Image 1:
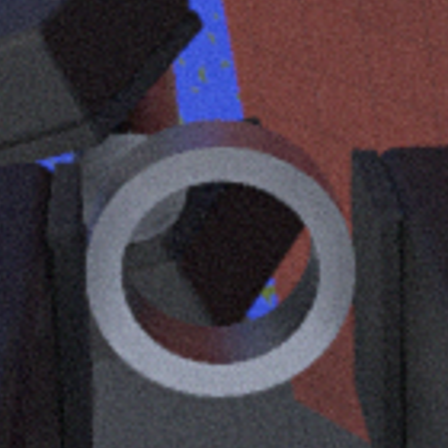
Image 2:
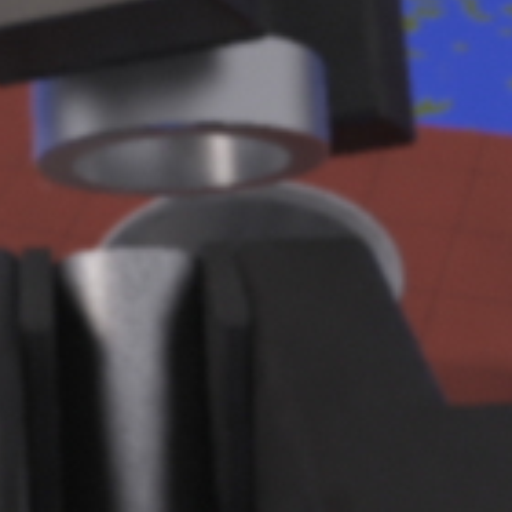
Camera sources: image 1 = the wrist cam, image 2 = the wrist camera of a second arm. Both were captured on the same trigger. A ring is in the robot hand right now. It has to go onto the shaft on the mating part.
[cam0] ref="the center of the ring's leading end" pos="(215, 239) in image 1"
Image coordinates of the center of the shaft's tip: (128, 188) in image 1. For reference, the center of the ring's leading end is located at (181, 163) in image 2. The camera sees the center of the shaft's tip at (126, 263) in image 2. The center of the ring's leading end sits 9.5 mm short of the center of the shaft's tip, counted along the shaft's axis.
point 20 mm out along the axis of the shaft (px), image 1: (129, 273)
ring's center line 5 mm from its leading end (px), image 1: (218, 261)
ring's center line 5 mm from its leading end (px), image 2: (177, 106)
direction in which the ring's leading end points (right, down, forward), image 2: [0.02, 0.94, -0.34]
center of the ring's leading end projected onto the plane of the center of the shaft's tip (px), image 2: (188, 277)
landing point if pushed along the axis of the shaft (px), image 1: (210, 200)
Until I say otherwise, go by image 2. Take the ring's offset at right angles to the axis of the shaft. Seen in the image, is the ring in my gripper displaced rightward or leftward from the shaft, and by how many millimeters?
Rightward, 4.9 mm
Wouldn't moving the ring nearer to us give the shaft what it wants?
Yes
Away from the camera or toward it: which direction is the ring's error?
Away from the camera.
